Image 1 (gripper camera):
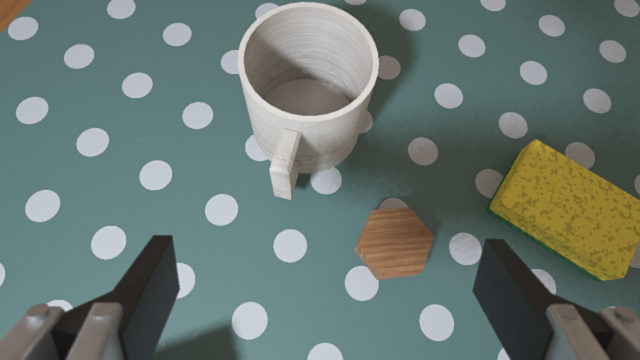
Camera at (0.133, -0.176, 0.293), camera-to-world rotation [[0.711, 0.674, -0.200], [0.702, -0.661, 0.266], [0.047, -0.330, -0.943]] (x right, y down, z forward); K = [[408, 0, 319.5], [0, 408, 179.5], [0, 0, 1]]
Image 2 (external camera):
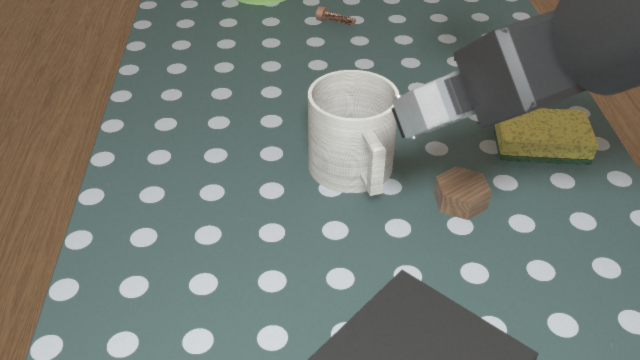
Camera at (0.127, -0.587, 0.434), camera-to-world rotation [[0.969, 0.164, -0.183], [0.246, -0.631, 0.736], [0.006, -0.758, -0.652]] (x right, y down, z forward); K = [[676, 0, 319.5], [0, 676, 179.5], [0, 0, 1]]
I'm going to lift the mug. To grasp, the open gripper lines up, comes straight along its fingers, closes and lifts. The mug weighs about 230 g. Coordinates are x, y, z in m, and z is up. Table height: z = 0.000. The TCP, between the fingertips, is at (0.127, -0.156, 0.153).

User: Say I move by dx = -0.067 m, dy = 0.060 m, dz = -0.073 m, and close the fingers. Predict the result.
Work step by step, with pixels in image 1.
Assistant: Open fingertips: (220, 122) and (397, 126)
Their height above the table: 0.080 m
Way in: clear.
The fingers overlap it by 0.004 m from their tips.
They meet a corner or a slope.
That's too steep for friction to hold.
Answer: It slips out as the fingers close.
